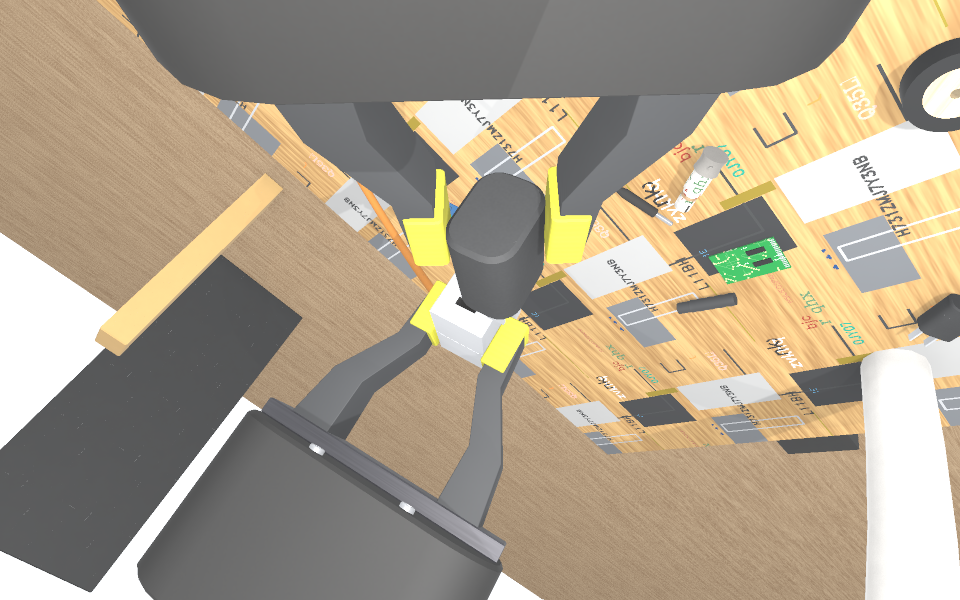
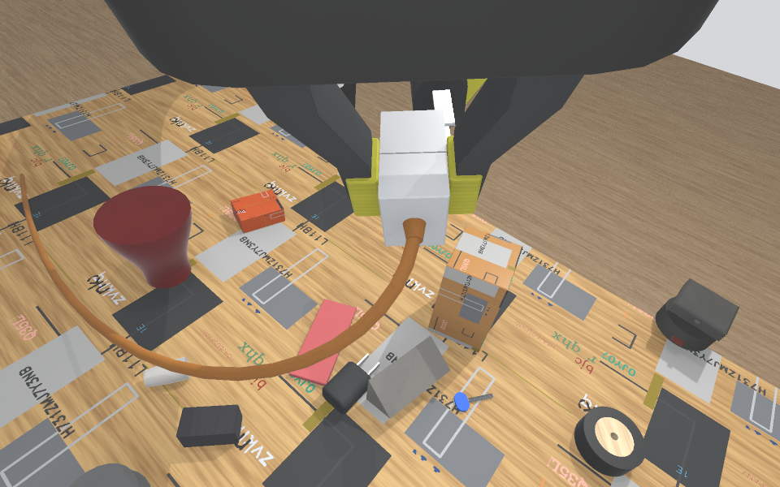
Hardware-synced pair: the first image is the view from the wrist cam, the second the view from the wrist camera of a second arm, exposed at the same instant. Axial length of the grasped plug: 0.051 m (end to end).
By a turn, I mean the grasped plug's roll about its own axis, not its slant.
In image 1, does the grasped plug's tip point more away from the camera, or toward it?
Away
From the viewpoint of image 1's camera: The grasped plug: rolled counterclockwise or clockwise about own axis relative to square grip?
Clockwise
